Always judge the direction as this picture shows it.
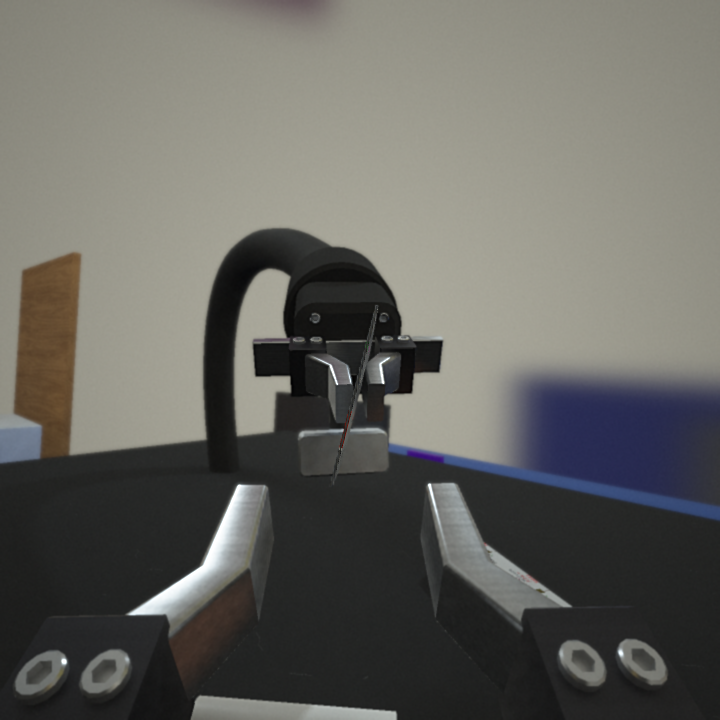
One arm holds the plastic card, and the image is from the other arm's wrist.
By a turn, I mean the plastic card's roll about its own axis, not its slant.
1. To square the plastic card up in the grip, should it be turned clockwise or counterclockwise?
Counterclockwise
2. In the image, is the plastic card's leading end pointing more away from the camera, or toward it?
Toward
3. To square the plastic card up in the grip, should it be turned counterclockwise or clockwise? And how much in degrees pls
Counterclockwise, 16°
